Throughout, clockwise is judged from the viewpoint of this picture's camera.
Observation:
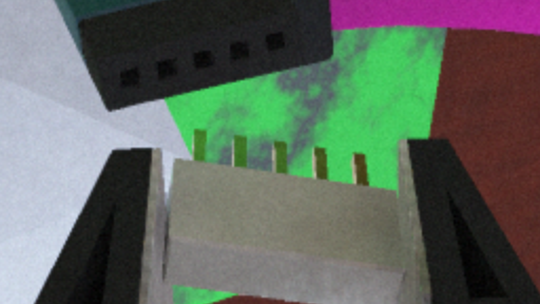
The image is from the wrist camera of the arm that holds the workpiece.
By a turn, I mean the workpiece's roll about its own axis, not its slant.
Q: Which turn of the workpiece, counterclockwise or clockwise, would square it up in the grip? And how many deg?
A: Counterclockwise, 12°
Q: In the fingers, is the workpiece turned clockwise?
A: Yes
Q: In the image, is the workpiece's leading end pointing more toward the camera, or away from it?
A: Away
